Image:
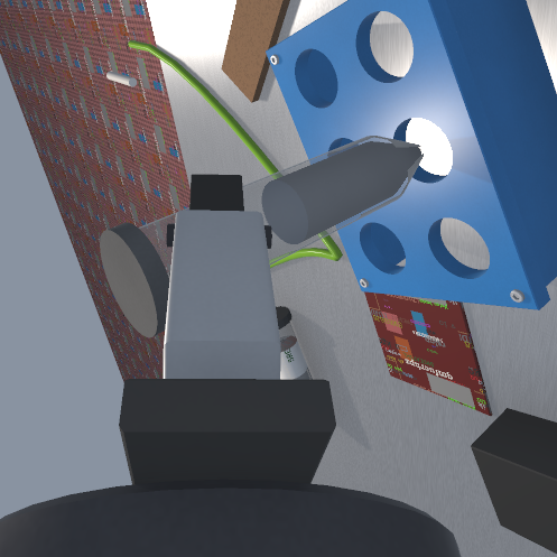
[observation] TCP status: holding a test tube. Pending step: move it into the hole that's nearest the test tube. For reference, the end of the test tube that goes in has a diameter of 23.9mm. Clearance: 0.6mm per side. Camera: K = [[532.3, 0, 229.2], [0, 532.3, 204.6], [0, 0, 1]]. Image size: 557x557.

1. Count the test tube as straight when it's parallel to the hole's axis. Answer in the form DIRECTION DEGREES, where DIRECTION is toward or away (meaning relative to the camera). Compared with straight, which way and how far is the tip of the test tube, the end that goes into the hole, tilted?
away 4
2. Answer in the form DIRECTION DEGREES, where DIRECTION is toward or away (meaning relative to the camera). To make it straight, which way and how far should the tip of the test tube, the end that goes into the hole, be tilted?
toward 4
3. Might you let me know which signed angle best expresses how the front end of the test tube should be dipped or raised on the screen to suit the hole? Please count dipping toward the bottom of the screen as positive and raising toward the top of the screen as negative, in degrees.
-3°
